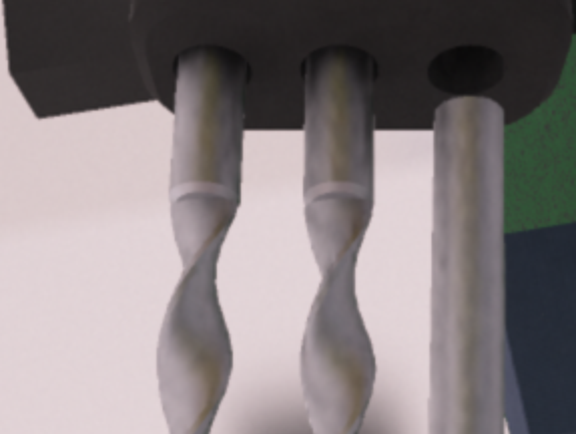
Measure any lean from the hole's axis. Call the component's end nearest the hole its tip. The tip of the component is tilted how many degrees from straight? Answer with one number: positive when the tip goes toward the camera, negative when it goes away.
+4°
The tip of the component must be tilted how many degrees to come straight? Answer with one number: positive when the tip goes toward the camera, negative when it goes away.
-4°
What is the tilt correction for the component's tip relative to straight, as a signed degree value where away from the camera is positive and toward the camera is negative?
+4°
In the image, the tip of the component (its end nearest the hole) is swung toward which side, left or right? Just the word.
right
